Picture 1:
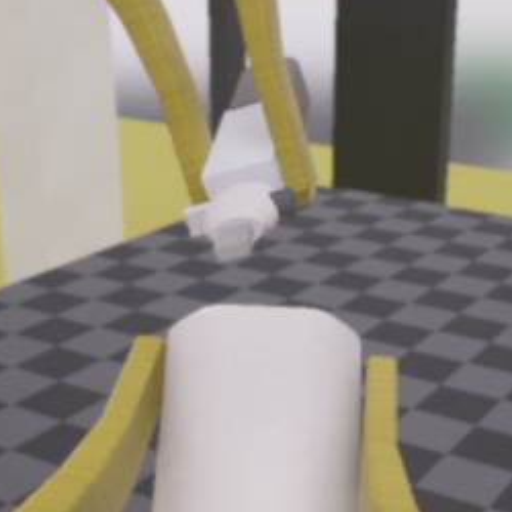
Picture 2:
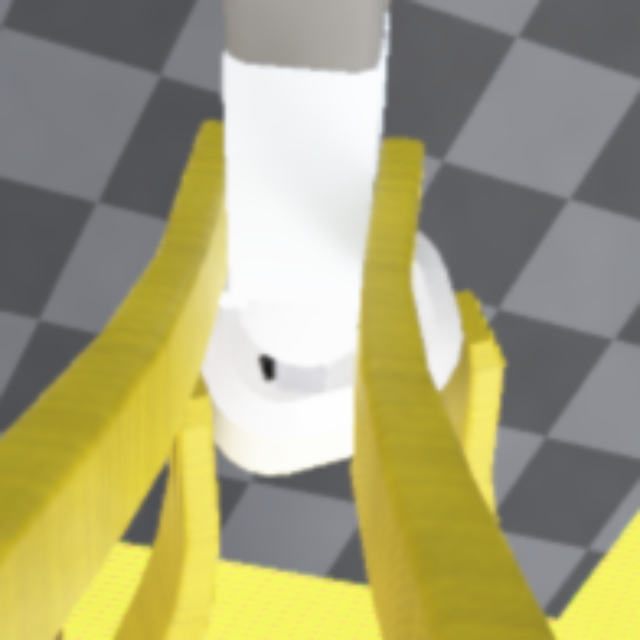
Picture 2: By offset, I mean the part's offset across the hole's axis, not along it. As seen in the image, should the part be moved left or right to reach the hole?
Left
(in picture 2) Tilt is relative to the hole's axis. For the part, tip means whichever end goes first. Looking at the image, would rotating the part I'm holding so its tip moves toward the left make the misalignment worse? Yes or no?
No
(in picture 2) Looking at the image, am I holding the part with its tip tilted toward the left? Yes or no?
No
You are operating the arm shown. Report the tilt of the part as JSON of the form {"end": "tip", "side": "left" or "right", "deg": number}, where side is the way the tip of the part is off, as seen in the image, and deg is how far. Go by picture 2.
{"end": "tip", "side": "right", "deg": 1.9}
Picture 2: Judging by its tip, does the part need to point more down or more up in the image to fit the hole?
up
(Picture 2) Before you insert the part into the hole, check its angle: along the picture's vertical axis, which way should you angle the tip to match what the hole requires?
Up
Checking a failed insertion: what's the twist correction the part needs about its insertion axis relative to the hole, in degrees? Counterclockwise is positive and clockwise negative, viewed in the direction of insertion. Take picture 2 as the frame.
22.5°
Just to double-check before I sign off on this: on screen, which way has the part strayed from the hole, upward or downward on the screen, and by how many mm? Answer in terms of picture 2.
Downward, 2.9 mm
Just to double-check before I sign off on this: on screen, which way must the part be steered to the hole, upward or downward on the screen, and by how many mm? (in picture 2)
Upward, 2.9 mm
